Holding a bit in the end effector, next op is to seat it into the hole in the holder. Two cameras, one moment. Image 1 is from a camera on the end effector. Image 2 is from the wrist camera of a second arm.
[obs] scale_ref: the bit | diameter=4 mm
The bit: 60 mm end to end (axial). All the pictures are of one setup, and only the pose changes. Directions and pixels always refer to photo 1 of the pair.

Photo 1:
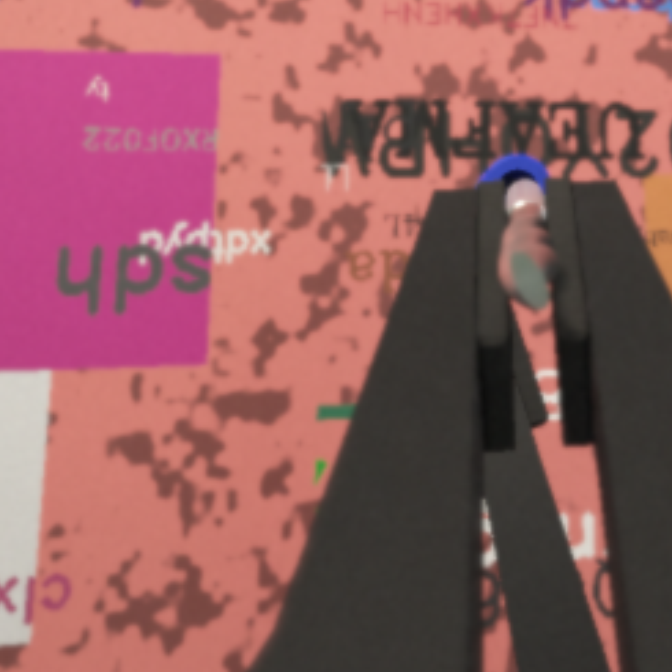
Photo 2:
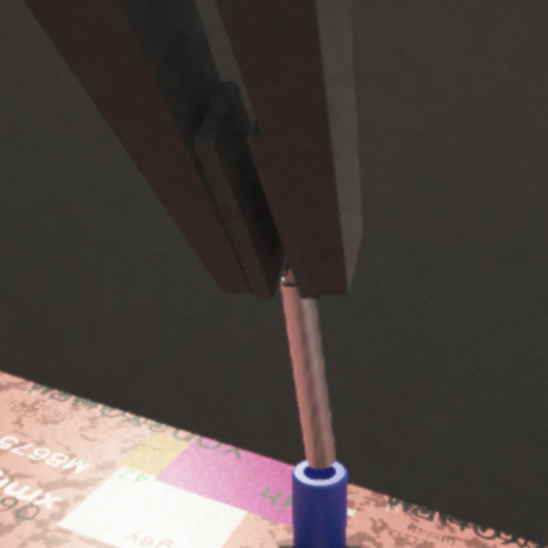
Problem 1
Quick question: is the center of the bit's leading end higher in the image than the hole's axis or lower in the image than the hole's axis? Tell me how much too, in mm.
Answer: 1 mm lower
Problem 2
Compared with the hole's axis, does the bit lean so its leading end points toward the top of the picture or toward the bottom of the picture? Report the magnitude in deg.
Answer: 7° up
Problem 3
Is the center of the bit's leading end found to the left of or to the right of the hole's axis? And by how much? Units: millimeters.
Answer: 1 mm right
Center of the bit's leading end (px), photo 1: [525, 198]
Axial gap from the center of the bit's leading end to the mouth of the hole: 2 mm

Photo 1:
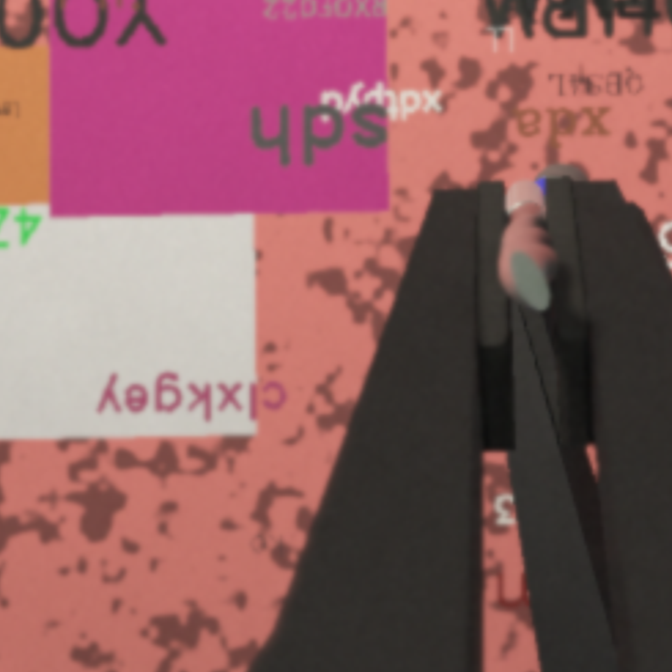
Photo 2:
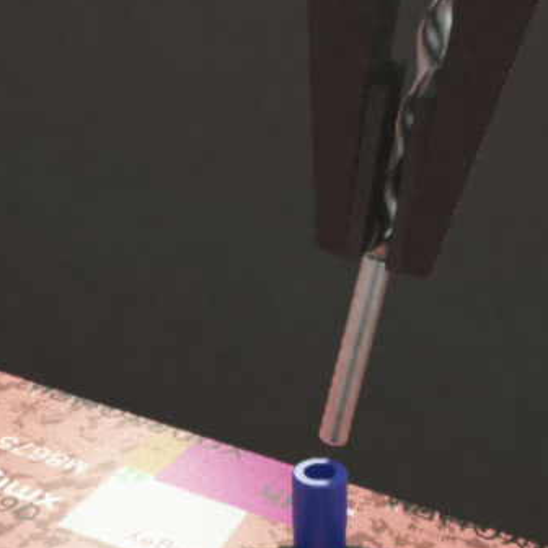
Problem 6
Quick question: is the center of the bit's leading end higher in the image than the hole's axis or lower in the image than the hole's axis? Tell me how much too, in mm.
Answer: 6 mm higher
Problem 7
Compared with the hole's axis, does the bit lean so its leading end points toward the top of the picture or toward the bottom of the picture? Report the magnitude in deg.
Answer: 9° down
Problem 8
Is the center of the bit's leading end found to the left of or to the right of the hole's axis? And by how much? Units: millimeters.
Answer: 0 mm
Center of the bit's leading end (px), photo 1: [525, 198]
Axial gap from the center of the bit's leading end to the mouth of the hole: 2 mm

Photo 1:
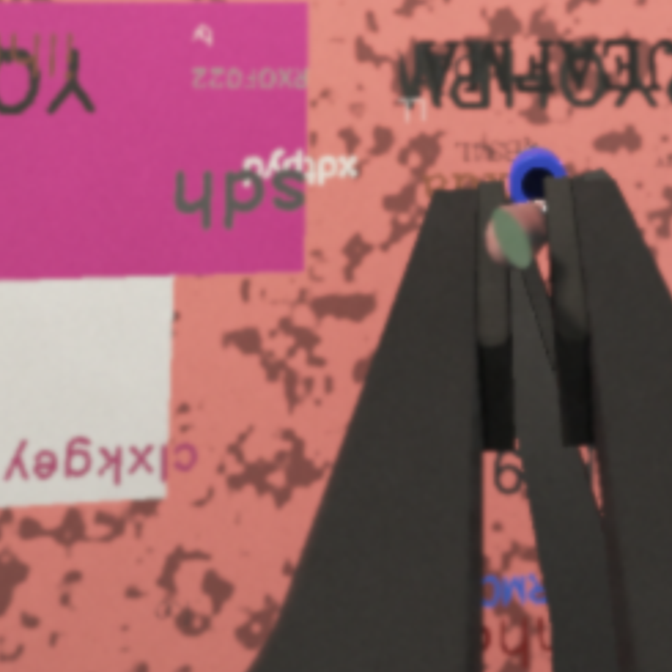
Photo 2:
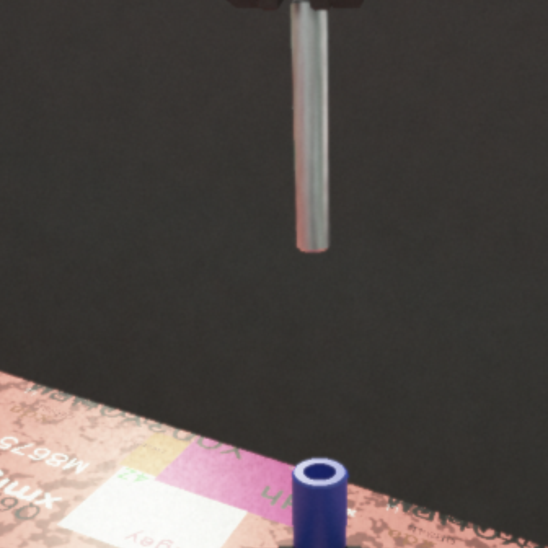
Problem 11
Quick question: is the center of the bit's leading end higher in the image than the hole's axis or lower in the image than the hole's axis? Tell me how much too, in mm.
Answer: 1 mm lower
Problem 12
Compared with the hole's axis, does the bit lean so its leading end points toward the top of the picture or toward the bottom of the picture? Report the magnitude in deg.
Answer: 4° down
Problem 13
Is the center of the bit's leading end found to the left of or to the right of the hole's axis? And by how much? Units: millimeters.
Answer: 0 mm
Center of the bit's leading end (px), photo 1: [539, 219]
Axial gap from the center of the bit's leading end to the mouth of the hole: 32 mm

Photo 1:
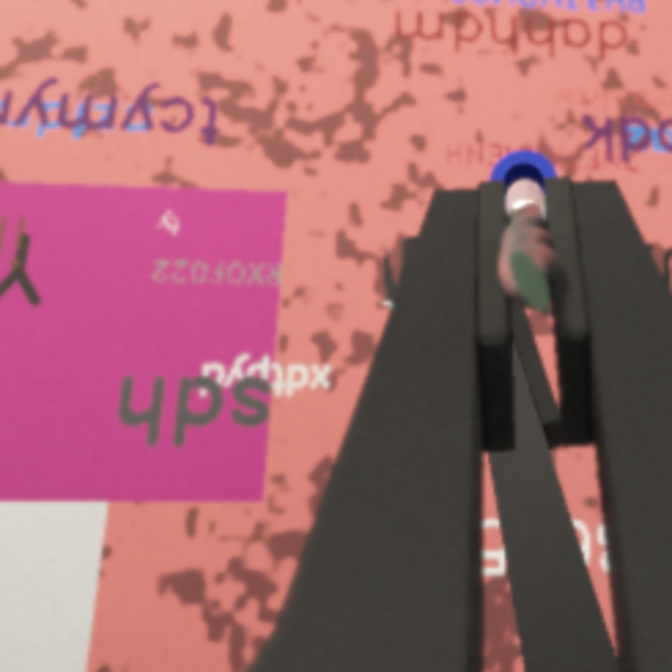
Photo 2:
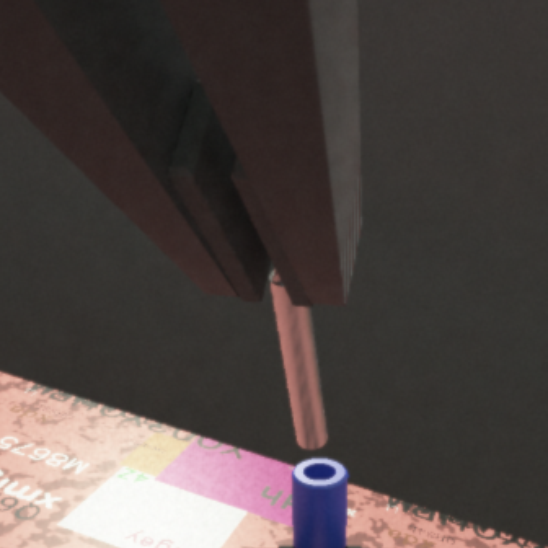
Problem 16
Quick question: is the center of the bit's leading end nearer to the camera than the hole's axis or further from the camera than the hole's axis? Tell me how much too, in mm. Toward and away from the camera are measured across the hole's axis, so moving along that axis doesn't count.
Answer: 4 mm nearer
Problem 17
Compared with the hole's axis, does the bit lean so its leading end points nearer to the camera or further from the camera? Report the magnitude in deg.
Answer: 20° further
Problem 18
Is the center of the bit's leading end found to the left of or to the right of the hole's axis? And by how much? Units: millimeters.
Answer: 0 mm
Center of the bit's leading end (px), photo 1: [525, 198]
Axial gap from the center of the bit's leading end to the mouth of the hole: 7 mm

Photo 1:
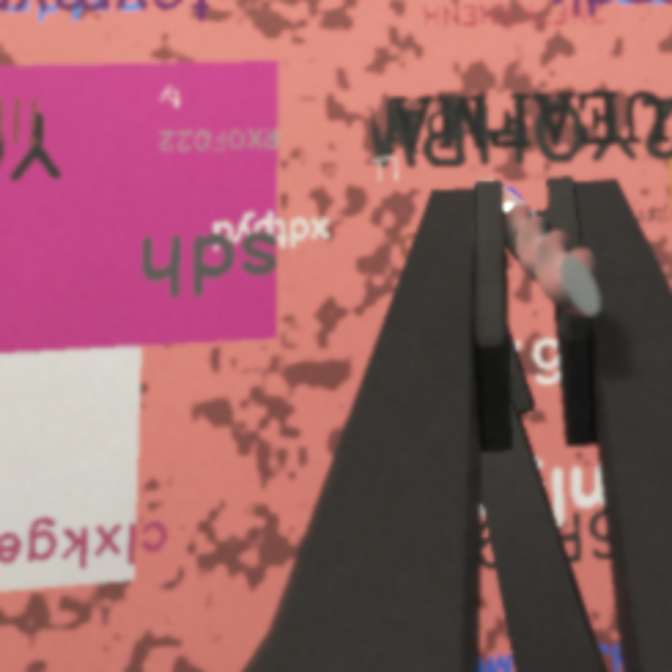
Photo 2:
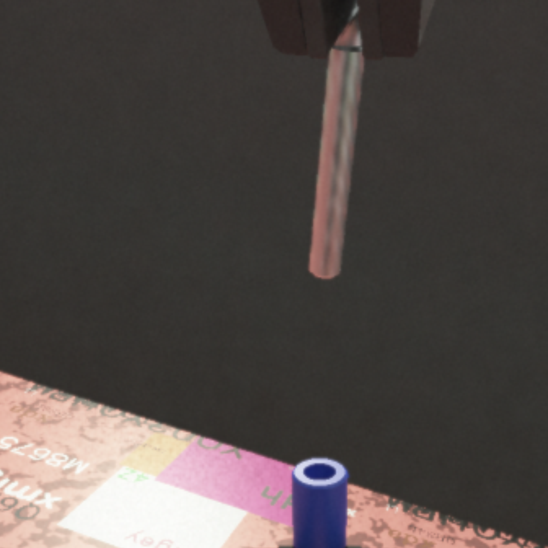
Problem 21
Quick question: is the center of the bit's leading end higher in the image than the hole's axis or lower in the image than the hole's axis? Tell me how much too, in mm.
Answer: 3 mm higher
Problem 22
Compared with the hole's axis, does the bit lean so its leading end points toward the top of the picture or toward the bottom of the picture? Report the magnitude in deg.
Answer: 4° up
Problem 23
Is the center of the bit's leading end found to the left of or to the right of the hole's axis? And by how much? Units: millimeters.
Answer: 0 mm
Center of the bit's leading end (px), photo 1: [486, 196]
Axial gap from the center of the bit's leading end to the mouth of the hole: 27 mm
